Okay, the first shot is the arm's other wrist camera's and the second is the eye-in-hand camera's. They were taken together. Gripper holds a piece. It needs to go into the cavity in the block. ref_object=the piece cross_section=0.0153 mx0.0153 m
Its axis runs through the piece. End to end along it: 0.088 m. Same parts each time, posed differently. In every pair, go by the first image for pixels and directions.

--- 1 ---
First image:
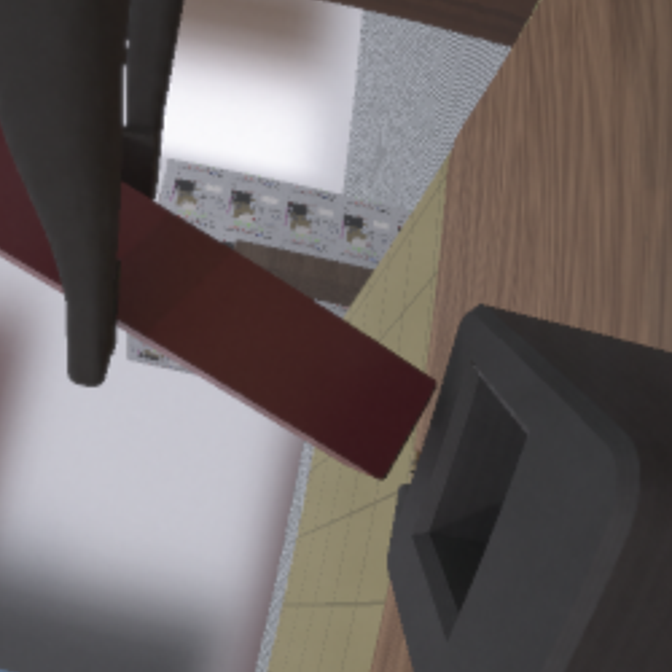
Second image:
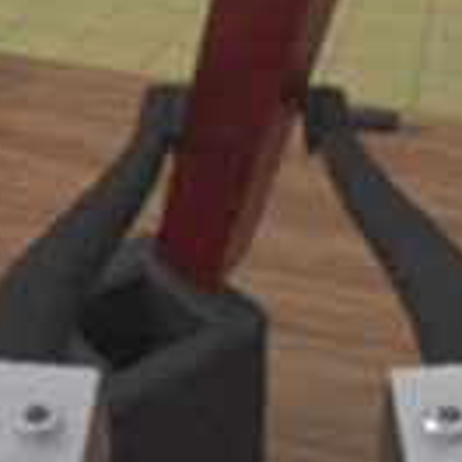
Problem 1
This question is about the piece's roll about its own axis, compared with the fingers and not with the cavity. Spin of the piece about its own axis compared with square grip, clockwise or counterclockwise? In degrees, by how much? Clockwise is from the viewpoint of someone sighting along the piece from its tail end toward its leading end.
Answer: clockwise, 31°

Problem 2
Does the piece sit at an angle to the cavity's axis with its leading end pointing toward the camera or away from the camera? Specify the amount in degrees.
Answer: away, 9°

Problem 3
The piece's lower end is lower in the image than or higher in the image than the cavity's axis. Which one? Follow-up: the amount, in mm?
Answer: higher, 6.2 mm

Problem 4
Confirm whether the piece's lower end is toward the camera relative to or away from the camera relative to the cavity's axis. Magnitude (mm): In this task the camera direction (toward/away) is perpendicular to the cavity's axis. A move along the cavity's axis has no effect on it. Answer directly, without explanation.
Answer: away, 17.4 mm
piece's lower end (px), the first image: (393, 428)

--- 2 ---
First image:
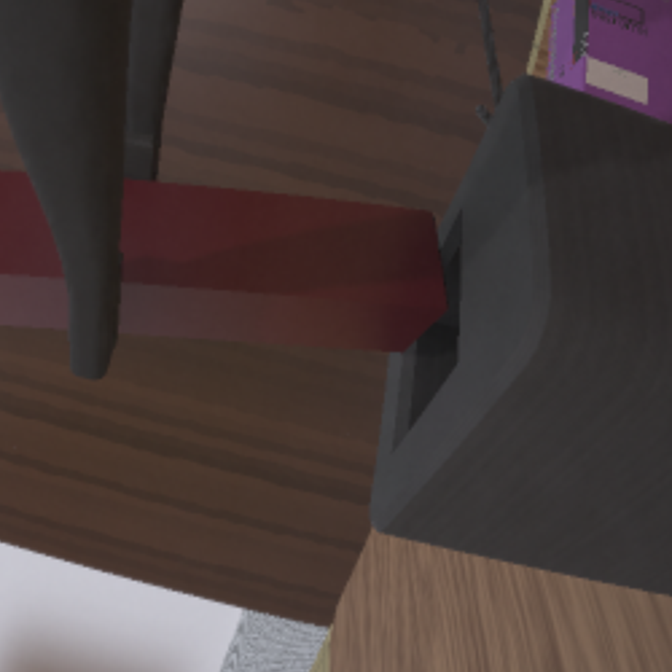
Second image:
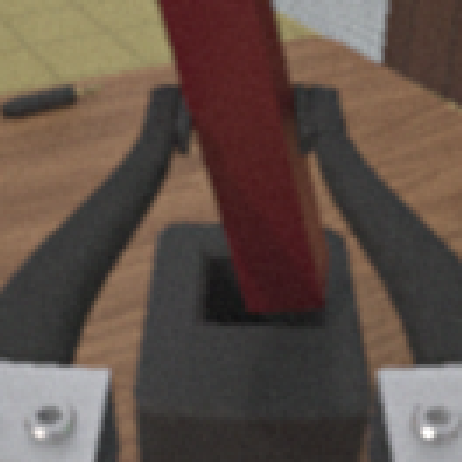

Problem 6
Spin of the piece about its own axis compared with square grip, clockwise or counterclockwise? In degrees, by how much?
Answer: clockwise, 8°

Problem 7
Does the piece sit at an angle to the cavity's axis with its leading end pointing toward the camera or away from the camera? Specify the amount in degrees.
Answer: away, 12°

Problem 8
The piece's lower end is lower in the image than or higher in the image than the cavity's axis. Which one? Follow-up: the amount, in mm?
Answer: higher, 6.8 mm

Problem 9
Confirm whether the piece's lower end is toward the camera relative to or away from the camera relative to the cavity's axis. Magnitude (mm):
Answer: away, 0.9 mm
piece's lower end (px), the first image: (422, 284)

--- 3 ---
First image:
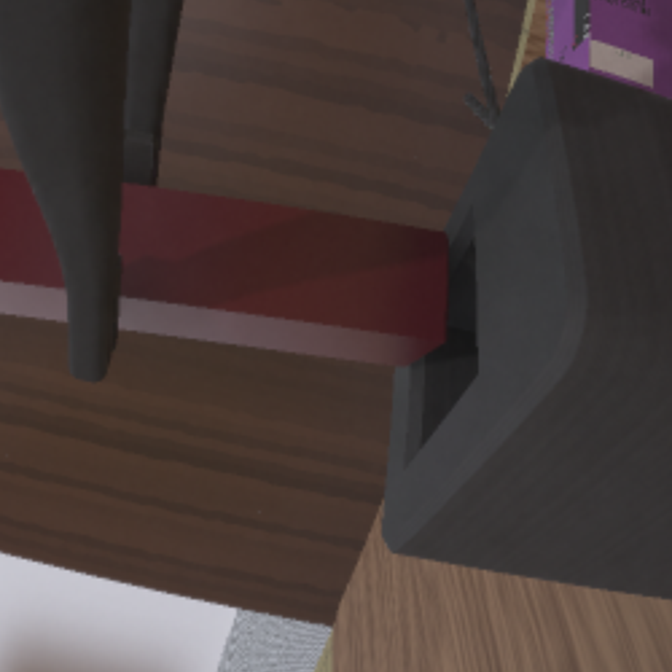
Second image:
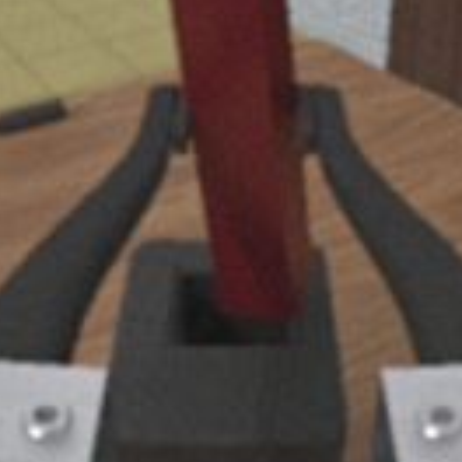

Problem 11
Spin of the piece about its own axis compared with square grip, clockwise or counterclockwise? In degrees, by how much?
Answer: clockwise, 18°

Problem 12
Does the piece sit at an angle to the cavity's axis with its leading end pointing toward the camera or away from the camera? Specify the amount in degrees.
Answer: away, 5°

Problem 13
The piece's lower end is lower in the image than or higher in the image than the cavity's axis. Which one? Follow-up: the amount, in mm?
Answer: higher, 4.7 mm

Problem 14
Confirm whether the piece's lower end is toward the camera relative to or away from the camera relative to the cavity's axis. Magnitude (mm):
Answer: away, 5.0 mm
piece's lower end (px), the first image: (429, 303)

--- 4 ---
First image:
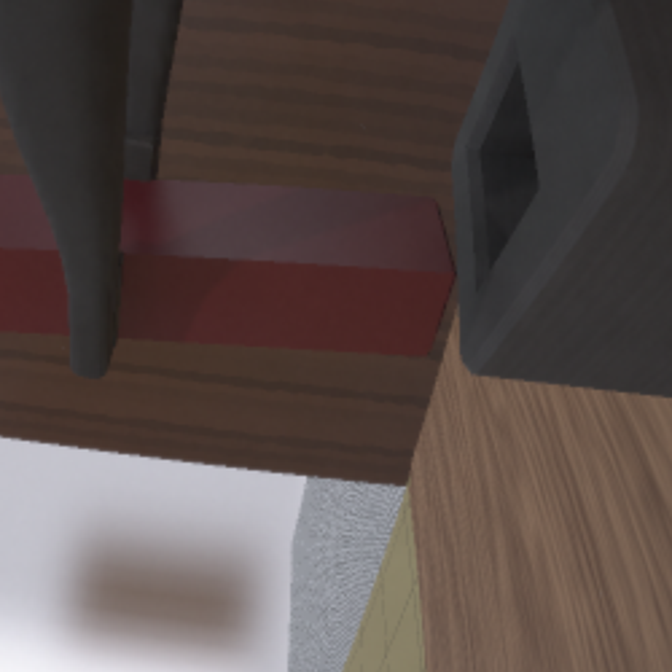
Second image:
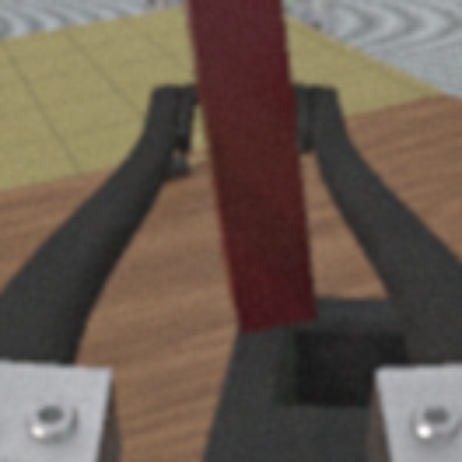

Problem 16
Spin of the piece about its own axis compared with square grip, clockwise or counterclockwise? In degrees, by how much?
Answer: counterclockwise, 10°

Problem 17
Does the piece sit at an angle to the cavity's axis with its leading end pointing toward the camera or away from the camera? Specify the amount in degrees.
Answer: away, 2°

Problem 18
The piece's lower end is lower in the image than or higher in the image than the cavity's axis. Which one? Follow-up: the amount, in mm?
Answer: lower, 16.4 mm

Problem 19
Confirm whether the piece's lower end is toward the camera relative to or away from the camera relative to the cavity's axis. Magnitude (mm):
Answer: toward, 3.0 mm
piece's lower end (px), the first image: (436, 277)

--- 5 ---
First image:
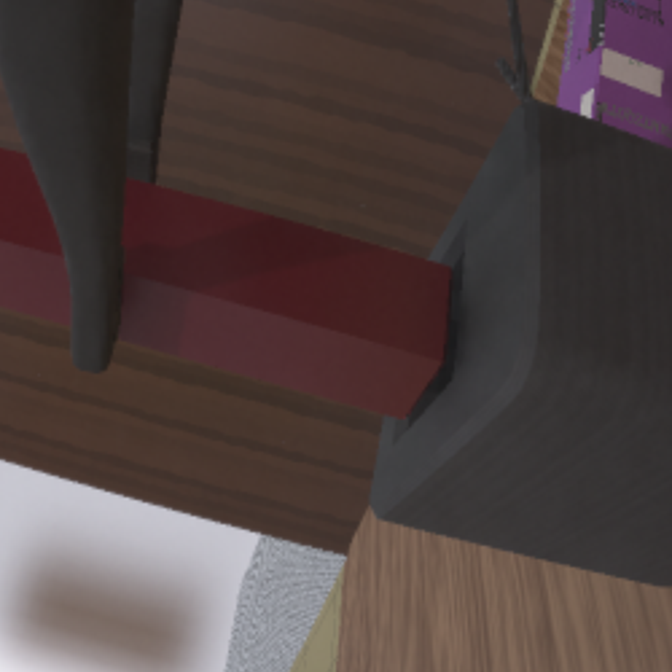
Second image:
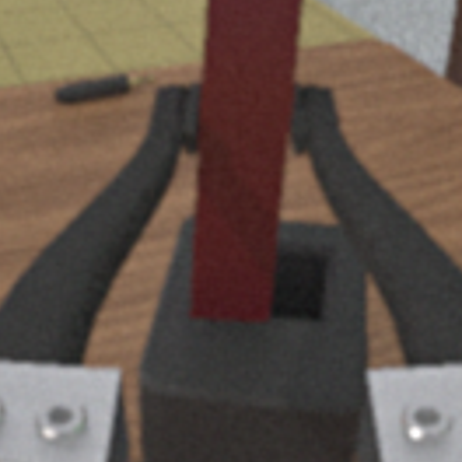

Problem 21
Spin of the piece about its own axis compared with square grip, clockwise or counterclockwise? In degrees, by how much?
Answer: 0°

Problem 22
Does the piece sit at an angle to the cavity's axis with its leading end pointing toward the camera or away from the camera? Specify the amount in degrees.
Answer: toward, 1°

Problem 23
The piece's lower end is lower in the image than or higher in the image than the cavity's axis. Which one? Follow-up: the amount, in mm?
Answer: lower, 1.1 mm

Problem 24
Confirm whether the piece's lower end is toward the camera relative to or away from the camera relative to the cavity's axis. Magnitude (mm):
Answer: toward, 15.1 mm
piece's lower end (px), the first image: (432, 345)
